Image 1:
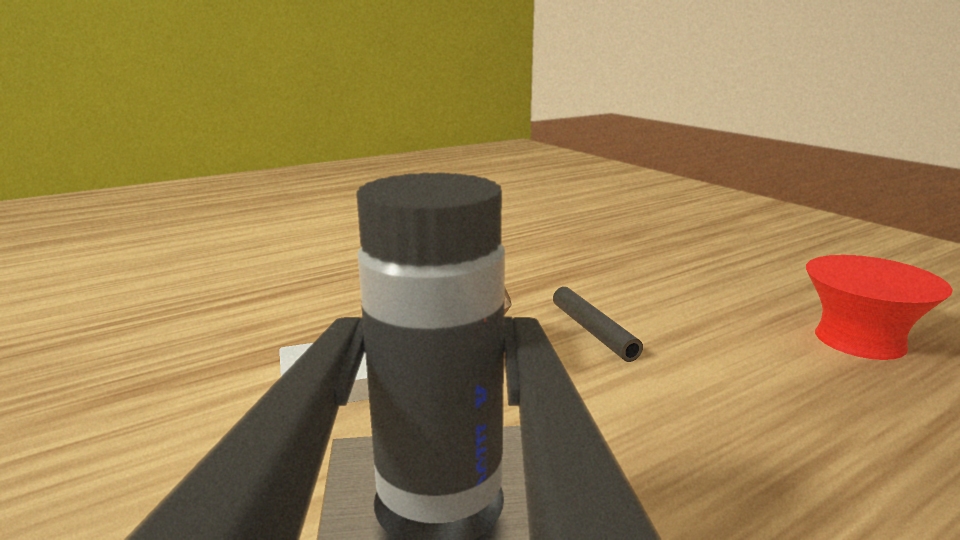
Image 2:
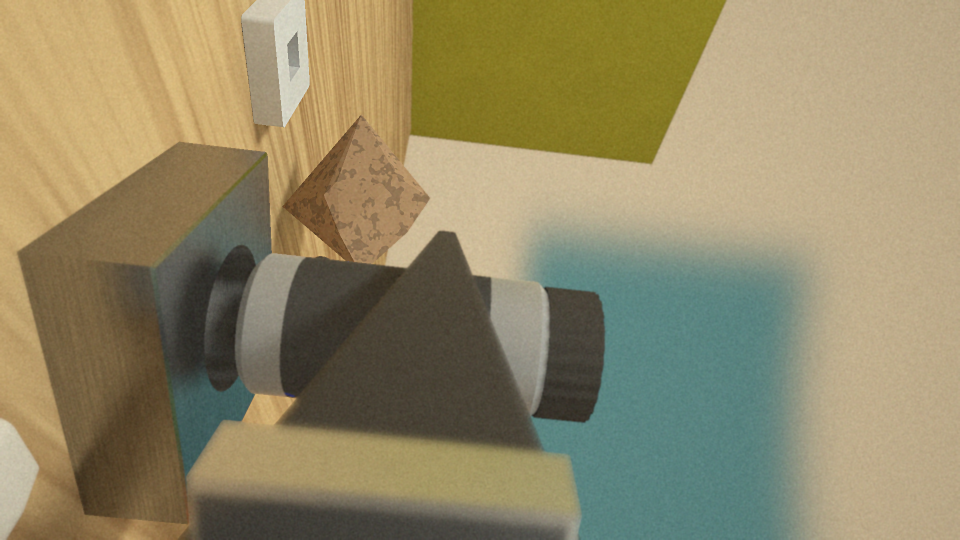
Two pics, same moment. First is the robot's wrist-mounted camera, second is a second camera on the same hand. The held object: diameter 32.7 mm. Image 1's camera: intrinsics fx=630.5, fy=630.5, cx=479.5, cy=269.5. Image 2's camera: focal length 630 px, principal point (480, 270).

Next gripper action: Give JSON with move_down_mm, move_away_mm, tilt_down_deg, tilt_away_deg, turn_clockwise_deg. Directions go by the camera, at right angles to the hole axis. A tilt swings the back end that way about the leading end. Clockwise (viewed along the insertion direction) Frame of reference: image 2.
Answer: {"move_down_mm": -0.5, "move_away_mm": 0.3, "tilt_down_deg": 0, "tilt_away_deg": 0, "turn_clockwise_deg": 0}
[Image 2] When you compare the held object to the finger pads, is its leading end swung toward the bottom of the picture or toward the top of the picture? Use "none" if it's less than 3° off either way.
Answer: none
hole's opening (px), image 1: (439, 497)
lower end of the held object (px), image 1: (439, 482)
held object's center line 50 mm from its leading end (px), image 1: (433, 308)
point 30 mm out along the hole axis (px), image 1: (436, 401)
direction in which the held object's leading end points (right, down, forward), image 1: [0.00, 0.93, 0.37]
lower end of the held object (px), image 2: (257, 321)
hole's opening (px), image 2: (234, 317)
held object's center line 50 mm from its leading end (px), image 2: (470, 344)
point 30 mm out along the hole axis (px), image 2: (362, 331)
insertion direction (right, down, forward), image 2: [-0.99, -0.11, -0.04]
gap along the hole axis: 5.5 mm
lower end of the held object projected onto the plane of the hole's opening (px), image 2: (233, 319)
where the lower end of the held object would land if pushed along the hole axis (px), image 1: (440, 499)
